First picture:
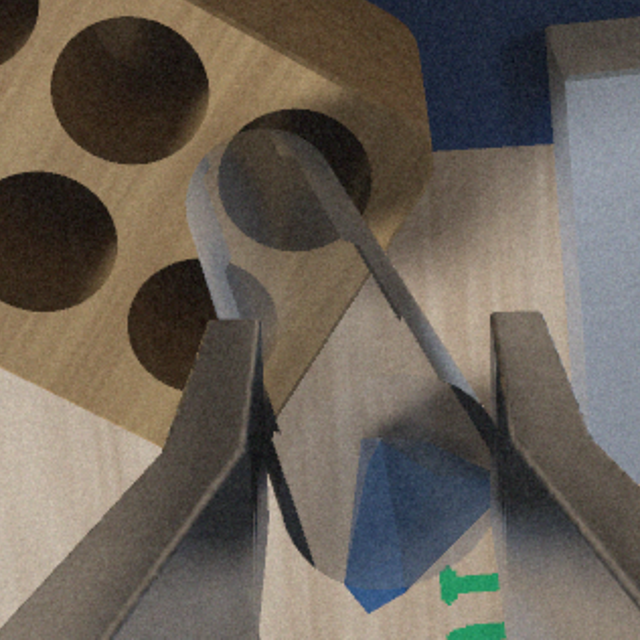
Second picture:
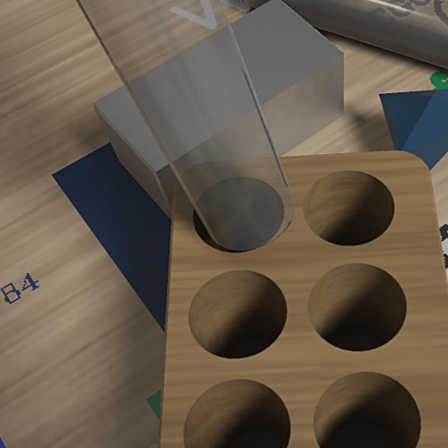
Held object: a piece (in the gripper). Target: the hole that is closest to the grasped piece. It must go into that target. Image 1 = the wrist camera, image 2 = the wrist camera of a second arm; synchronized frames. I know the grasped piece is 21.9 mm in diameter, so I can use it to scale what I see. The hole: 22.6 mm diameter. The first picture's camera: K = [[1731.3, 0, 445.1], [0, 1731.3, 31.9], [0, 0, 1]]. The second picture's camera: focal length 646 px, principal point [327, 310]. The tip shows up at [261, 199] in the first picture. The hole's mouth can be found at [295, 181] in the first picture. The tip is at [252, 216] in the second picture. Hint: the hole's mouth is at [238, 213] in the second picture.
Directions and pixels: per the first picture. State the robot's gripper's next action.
Swing the piece's back end 10 degrees left and 6 degrees away from the camera, pivoting on its tip. Shift the piece 4.7 mm right and 1.9 mm towards the camera. Then push it straight in.
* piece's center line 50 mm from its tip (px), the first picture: [319, 324]
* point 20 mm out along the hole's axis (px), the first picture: [291, 236]
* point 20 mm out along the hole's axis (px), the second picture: [225, 161]
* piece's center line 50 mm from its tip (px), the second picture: [167, 34]
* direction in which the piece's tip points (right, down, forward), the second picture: [0.20, 0.52, 0.83]
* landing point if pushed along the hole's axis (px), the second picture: [253, 224]
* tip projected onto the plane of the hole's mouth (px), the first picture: [262, 190]
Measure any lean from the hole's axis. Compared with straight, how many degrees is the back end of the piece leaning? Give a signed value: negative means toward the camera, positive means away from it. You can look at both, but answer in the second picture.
+8°
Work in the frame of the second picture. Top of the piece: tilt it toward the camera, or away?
Toward
